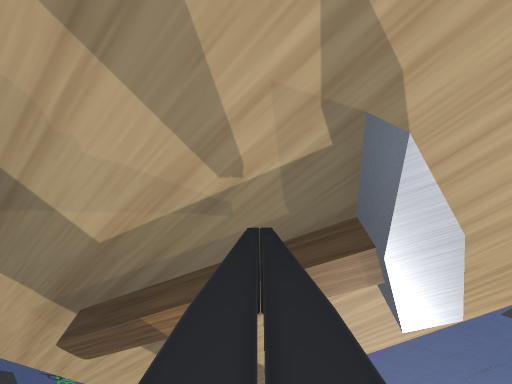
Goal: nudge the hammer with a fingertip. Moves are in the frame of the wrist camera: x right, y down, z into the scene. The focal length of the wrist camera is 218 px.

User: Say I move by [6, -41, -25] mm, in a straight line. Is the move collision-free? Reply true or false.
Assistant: true

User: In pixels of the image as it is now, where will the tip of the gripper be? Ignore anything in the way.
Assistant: [279, 112]

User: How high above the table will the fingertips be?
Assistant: 13 mm
